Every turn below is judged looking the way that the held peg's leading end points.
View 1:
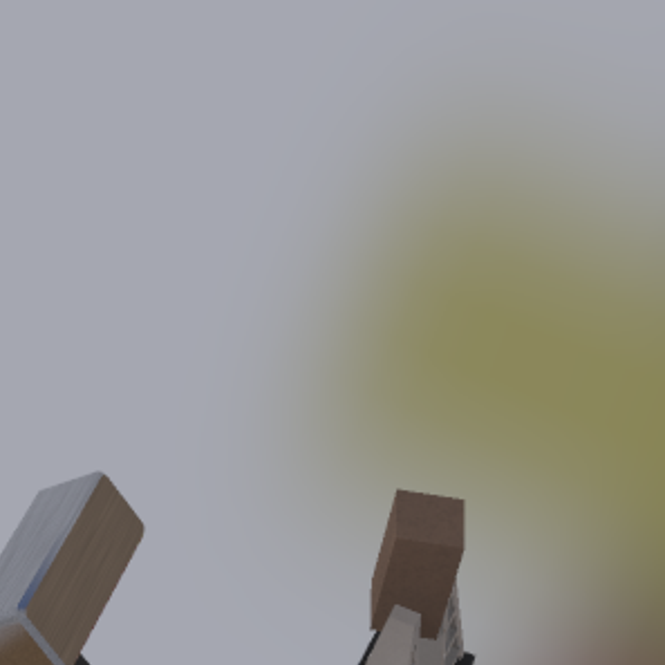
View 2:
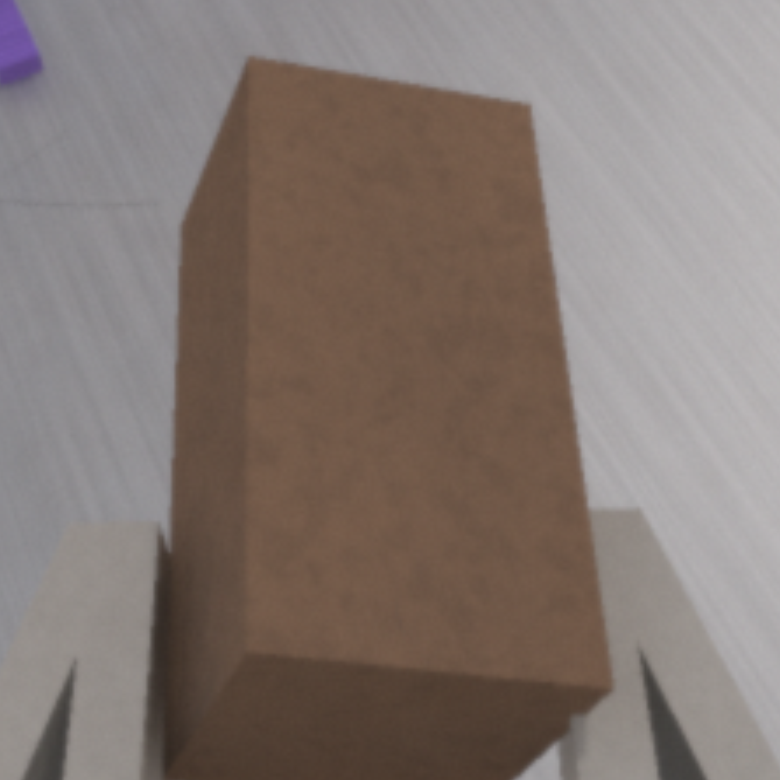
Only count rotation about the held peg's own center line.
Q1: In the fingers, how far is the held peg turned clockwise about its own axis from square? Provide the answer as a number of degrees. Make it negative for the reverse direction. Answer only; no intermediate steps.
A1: 20
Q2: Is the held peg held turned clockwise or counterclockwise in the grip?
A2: clockwise
